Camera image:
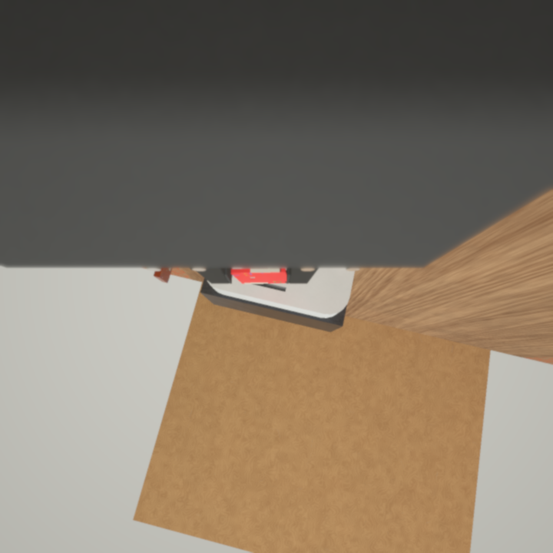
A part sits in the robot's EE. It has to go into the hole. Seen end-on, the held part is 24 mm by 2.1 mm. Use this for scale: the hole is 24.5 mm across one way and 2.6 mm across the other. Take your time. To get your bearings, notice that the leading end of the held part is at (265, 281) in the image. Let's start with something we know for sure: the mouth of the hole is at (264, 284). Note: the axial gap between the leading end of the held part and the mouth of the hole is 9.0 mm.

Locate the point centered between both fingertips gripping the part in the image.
(259, 273)
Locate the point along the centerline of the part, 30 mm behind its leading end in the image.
(258, 271)
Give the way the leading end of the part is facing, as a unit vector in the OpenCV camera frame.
[0.06, 0.16, 0.98]
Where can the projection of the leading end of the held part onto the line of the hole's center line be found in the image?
(263, 281)
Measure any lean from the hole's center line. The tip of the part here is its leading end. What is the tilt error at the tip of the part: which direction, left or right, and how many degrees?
Right, 3.7°
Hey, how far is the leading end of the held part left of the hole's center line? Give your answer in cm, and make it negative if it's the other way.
-0.09
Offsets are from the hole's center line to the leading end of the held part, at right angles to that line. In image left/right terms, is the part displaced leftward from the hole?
No
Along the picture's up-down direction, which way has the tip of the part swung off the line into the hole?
Upward
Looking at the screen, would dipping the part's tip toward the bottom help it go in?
Yes
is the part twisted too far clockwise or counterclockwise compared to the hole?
counterclockwise
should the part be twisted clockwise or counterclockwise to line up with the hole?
clockwise
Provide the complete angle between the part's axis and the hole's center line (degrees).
5.1°
